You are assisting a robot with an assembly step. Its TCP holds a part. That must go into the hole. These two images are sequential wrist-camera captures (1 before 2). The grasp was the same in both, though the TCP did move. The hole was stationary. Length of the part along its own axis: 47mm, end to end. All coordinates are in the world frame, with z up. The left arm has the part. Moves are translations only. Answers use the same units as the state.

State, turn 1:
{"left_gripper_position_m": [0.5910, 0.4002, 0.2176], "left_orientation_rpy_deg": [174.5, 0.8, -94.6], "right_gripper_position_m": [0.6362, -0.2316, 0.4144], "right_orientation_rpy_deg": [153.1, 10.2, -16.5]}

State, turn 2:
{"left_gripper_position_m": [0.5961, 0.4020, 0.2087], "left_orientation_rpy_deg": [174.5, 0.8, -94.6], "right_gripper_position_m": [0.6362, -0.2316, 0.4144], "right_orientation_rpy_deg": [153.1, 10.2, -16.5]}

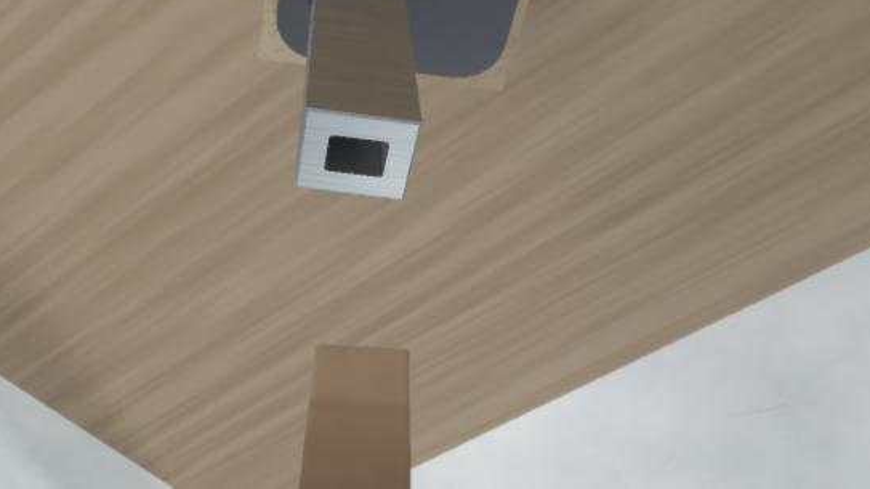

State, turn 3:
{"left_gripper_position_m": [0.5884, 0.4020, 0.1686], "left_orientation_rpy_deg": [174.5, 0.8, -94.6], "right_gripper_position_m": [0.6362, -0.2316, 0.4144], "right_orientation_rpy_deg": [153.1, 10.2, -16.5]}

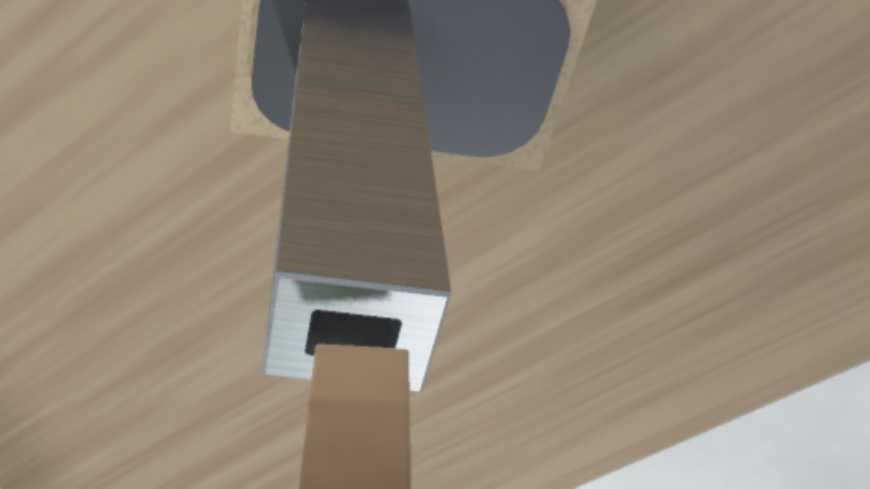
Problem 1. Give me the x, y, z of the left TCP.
[0.5884, 0.4020, 0.1686]
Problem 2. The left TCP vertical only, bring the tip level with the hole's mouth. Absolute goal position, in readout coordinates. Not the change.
[0.5884, 0.4020, 0.1637]
